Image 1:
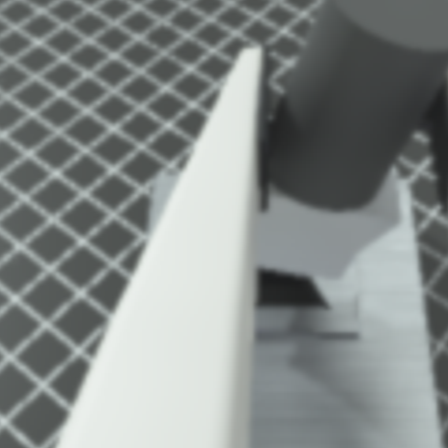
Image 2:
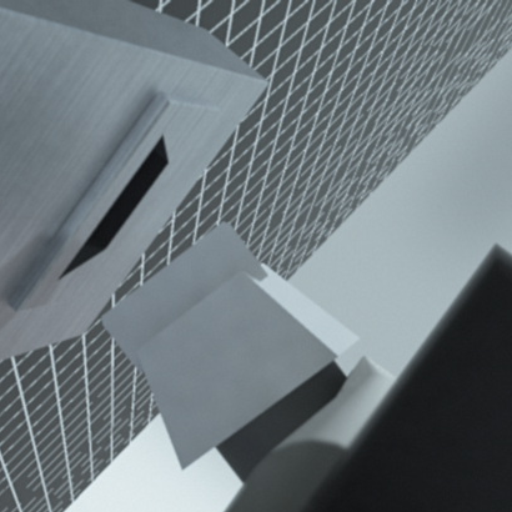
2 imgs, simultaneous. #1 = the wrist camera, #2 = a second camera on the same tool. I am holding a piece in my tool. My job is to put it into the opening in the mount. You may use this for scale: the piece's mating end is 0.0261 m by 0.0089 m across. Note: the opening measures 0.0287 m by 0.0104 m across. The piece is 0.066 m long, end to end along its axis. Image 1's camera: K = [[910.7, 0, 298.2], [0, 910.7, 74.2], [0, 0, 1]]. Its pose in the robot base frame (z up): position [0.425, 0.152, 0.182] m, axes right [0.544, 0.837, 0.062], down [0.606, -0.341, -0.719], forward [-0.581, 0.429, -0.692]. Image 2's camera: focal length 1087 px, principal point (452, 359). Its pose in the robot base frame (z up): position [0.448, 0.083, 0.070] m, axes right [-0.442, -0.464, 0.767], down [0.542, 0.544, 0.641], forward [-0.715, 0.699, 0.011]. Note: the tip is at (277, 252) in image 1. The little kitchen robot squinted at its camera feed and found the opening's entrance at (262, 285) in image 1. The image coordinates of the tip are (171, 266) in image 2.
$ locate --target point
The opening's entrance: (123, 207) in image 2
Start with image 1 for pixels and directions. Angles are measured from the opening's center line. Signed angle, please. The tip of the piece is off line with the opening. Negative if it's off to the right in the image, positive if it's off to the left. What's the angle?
14°

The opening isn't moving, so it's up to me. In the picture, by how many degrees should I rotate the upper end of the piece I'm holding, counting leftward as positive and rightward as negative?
14°

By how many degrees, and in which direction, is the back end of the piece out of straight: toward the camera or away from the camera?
2°, away from the camera

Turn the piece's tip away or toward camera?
away
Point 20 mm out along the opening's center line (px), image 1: (266, 228)
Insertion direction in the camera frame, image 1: [-0.06, 0.72, 0.69]
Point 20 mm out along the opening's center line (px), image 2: (222, 289)
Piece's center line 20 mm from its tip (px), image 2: (248, 368)
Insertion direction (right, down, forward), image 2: [-0.77, -0.64, -0.01]
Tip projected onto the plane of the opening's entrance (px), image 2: (115, 220)
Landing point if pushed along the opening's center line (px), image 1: (274, 284)
